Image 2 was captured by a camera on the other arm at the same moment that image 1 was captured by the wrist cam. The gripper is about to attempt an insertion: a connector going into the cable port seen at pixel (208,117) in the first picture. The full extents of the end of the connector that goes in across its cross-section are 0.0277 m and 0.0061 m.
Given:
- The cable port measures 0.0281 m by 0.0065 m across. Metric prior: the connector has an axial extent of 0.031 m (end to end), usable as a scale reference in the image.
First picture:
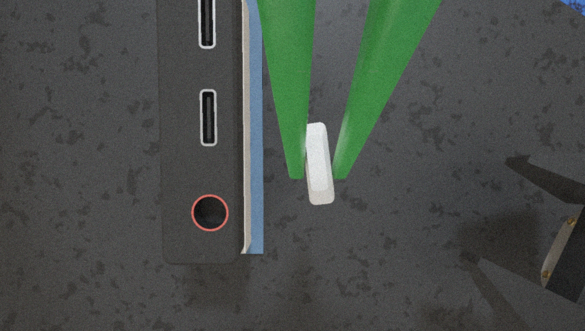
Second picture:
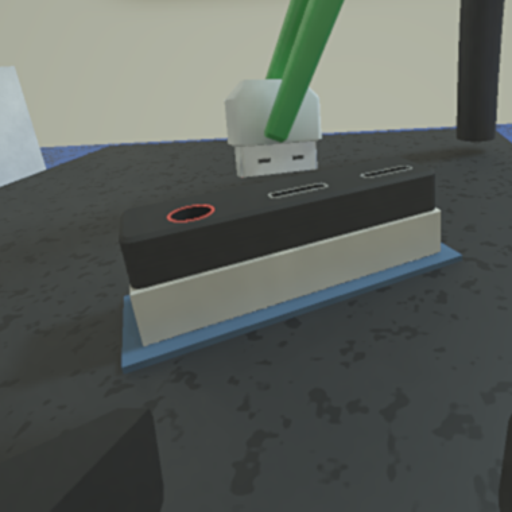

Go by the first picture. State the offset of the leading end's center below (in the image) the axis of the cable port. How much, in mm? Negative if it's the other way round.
+25.0

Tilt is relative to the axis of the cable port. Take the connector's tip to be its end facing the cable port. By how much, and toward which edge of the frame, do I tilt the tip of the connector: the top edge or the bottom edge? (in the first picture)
5.2° toward the top edge

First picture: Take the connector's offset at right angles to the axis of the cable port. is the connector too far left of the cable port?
no

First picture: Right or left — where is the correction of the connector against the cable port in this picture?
Left

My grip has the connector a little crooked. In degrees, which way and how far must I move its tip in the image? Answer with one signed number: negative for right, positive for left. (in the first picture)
7.4°

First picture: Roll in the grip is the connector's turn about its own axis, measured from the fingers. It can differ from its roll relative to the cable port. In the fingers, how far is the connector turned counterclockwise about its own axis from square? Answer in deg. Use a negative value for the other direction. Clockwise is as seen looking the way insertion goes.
+6.8

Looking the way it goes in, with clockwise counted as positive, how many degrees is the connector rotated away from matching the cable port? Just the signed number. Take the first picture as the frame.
-7.2
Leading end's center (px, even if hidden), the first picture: [320, 166]
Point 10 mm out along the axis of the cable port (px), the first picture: [203, 115]
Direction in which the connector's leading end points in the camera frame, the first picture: [0.13, 0.03, 0.99]
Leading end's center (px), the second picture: [278, 172]
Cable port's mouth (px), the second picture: [298, 190]
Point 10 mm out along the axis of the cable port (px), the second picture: [296, 171]
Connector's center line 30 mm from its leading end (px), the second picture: [272, 82]
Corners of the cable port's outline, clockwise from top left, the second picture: [269, 194], [321, 183], [326, 186], [273, 197]
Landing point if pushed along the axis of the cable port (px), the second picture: [288, 246]
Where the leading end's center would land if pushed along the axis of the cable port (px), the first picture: [316, 163]
